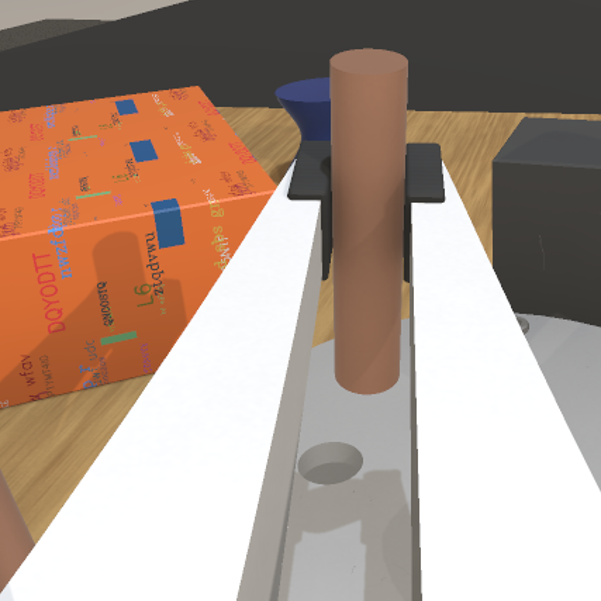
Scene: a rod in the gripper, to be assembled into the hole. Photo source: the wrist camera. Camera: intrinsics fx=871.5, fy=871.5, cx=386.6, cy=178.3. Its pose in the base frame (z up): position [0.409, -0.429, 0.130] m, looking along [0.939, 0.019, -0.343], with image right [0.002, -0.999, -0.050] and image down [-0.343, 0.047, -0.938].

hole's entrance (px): (330, 462)
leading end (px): (367, 372)
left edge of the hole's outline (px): (297, 465)
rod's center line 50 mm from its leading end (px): (369, 70)
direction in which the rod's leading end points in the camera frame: [-0.02, 0.89, 0.45]
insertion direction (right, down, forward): [0.05, 0.94, 0.34]
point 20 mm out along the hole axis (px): (321, 366)

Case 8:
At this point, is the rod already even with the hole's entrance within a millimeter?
no
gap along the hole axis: 25.8 mm
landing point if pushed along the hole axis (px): (376, 506)

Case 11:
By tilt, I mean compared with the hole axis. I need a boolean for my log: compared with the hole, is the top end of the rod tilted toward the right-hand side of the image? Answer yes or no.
yes

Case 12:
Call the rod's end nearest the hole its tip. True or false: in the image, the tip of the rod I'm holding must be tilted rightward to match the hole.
True

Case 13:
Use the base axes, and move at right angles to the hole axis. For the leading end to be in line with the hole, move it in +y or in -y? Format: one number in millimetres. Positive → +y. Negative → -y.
8.4

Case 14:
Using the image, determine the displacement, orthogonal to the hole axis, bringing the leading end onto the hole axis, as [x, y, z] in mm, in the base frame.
[11.8, 8.4, 0.0]

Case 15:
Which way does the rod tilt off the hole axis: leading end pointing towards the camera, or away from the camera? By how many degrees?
away, 7°

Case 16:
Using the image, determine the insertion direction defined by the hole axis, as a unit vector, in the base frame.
[0.00, 0.00, -1.00]

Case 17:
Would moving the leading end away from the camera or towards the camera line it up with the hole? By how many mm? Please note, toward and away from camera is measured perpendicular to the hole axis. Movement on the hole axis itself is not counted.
away, 12.5 mm

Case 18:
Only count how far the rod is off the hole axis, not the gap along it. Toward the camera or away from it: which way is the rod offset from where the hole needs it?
Toward
